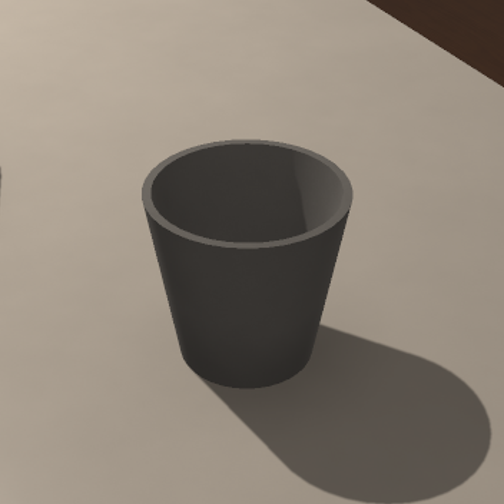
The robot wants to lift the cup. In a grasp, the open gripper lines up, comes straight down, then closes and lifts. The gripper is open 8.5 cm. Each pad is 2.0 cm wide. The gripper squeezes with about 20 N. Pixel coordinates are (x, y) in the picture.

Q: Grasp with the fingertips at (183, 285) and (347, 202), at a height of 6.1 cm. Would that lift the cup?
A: Yes.
